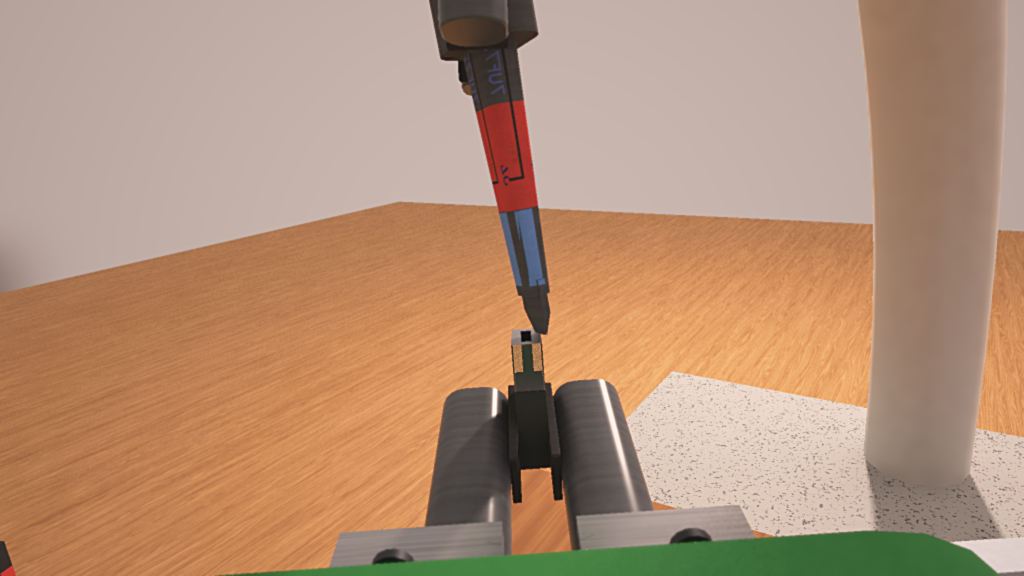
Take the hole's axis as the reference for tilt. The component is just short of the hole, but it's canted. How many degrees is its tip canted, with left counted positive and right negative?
-6°
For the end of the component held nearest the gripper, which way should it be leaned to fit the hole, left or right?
right
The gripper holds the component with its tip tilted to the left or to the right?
The tip is tilted to the right.
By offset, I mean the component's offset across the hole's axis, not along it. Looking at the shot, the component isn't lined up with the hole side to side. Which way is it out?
Right
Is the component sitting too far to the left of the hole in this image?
No
